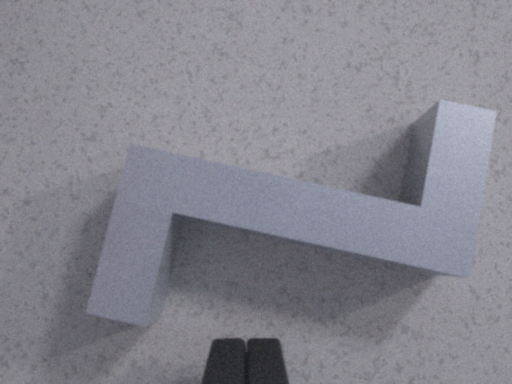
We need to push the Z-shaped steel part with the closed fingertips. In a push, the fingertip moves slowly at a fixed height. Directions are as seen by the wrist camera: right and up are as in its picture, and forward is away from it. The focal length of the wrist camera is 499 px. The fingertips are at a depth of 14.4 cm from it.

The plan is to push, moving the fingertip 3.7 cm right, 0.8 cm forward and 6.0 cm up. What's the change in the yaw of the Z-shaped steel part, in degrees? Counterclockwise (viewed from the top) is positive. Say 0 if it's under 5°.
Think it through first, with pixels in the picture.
The push goes from (246, 368) to (368, 163).
In the picture, it goes mostly up.
The center of mass is at (293, 213).
The push's line passes right of the center of mass.
Pushing up, right of the center of mass, turns it counterclockwise.
Answer: 15
